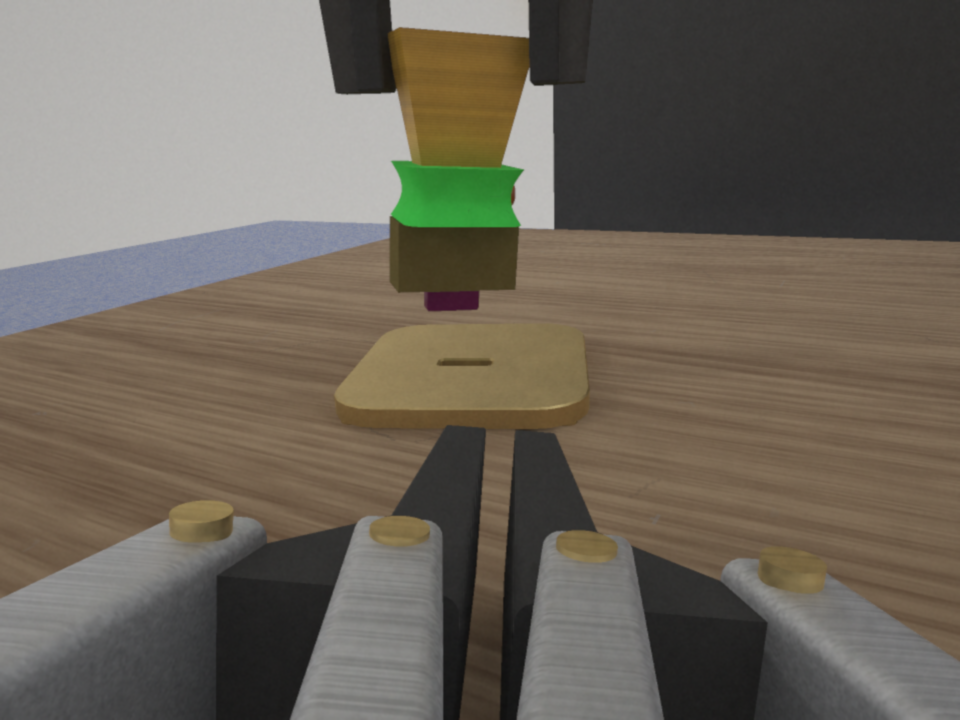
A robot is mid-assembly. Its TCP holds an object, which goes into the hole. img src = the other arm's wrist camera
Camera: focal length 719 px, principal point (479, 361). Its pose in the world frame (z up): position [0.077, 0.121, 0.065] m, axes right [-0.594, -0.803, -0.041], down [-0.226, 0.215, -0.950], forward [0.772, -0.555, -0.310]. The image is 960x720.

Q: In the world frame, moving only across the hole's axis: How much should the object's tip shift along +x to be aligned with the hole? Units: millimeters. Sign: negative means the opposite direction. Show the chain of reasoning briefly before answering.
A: Move right ≈ 2.9 mm, along [-0.56, -0.83, 0.00]
Move to the far side ≈ 19.0 mm, along [0.83, -0.56, 0.00]
x: 2.9 × -0.56 + 19.0 × 0.83 = 14.1 mm
Answer: 14.1

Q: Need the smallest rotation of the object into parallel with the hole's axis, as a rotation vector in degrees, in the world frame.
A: [-4, 3, 0]

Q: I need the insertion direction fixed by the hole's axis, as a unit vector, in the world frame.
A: [0.00, 0.00, -1.00]

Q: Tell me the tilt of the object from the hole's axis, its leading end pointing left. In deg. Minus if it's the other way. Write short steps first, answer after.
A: Leading end at (451, 308)
50 mm back along its center line: (458, 78)
If it were straight, that would be at (438, 78)
The difference has a component of 19.8 px right
At about 4.75 px/mm, that's 19.8 / 4.75 = 4.2 mm
Its upper end leans asin(4.2 / 50) = 5° that way, so its leading end points left
Answer: 5

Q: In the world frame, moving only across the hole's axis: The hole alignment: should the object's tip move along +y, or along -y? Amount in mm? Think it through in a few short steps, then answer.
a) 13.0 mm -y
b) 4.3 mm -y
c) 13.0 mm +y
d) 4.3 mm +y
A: Move right ≈ 2.9 mm, along [-0.56, -0.83, 0.00]
Move to the far side ≈ 19.0 mm, along [0.83, -0.56, 0.00]
y: 2.9 × -0.83 + 19.0 × -0.56 = -13.0 mm
Answer: a

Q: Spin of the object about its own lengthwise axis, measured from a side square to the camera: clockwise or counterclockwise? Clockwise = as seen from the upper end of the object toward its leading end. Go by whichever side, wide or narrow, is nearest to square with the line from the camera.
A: counterclockwise

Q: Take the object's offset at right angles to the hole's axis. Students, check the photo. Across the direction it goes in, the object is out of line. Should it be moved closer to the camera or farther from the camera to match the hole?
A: Farther

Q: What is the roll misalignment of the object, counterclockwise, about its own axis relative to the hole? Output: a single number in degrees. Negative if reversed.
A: 23

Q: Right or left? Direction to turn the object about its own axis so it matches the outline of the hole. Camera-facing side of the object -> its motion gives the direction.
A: left

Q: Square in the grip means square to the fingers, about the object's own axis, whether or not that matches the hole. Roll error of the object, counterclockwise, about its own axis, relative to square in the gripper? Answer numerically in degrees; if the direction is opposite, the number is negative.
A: 23
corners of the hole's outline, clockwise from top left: (441, 358), (492, 358), (490, 365), (437, 365)
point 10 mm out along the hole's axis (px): (463, 325)
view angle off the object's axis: 75°
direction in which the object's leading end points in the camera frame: [-0.04, 0.95, 0.32]
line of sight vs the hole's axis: 72°
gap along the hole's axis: 19.3 mm
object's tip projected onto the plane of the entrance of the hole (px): (455, 386)
